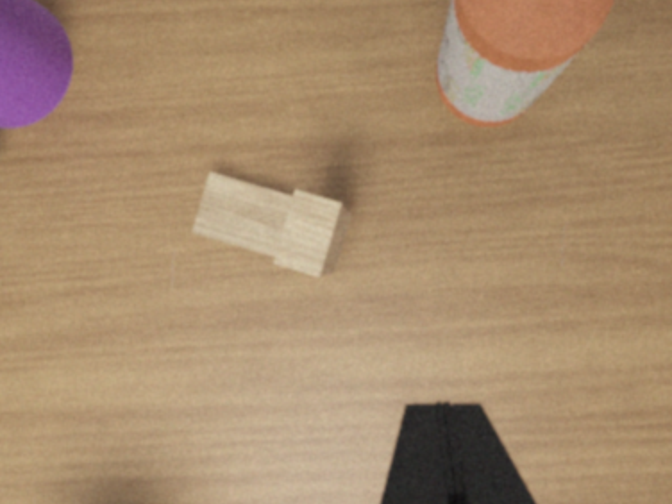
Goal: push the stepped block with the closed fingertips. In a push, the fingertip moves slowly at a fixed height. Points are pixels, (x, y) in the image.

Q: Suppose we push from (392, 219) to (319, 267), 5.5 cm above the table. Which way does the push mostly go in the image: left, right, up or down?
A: left

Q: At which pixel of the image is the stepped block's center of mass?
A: (297, 230)

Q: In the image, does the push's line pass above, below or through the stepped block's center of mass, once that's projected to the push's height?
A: Below it

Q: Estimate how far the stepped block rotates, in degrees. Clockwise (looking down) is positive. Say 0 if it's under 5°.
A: 20
